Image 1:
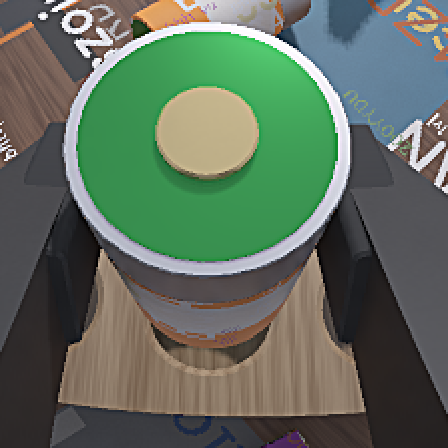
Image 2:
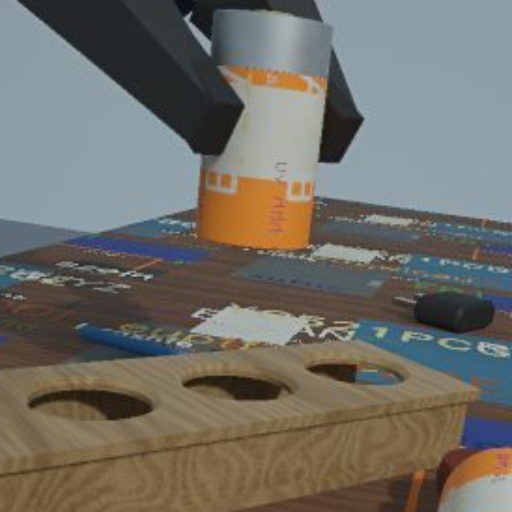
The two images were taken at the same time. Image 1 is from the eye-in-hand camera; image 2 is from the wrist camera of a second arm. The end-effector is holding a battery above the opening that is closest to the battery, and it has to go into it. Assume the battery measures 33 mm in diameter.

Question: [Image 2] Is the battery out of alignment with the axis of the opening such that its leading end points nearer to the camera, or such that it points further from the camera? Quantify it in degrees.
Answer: 0°
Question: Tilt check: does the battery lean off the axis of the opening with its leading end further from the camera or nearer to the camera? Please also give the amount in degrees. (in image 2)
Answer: 0°
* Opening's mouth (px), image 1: (210,309)
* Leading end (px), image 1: (210,270)
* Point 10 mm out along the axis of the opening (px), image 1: (210,302)
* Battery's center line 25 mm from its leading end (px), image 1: (209,233)
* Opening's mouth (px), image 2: (237,380)
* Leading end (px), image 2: (251,239)
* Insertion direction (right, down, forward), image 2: [-0.12, 0.96, 0.27]
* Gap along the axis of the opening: 43.2 mm
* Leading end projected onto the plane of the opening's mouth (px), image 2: (237,380)
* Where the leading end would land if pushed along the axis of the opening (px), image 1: (210,308)
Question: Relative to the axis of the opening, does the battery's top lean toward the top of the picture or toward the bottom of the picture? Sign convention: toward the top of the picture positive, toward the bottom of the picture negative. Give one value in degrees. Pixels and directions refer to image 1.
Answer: 0
